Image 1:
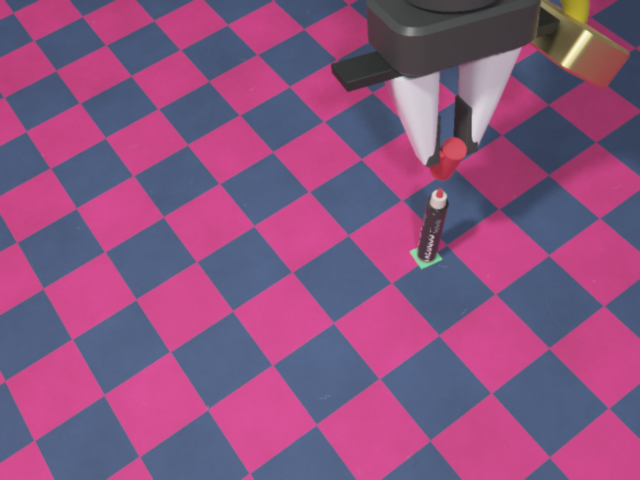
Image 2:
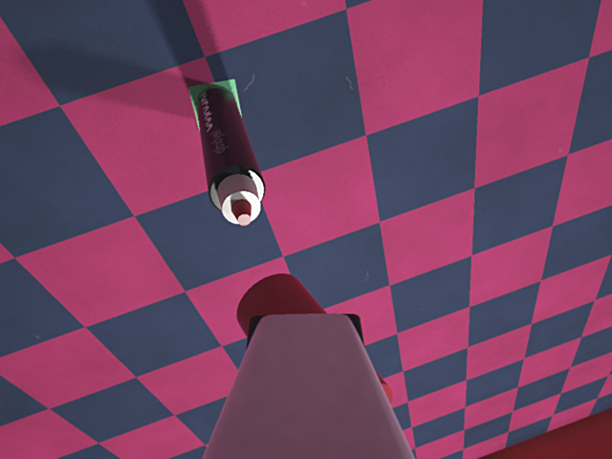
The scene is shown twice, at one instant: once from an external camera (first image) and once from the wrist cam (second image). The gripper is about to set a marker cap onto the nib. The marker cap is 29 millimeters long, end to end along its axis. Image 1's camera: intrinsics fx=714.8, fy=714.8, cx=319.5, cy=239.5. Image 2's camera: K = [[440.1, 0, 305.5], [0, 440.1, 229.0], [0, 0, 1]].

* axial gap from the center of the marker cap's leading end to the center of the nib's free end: 24.2 mm
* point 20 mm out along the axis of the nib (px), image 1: (444, 170)
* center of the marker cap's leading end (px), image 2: (270, 303)
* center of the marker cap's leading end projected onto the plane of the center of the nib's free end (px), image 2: (252, 232)
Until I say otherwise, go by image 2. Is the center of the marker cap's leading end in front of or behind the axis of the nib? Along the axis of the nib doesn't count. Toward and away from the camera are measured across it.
behind
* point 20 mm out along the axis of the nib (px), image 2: (257, 275)
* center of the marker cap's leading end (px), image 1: (441, 169)
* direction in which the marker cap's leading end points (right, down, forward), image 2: [-0.49, -0.49, 0.72]
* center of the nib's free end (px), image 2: (244, 219)
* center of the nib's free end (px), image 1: (440, 190)
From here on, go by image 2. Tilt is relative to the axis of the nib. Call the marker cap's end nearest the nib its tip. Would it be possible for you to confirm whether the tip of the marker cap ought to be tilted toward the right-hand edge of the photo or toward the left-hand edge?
It ought to be tilted toward the right-hand edge.
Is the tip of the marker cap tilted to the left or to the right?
The tip is tilted to the left.
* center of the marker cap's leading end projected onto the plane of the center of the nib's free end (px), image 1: (436, 194)
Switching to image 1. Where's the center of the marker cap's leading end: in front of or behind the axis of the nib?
in front
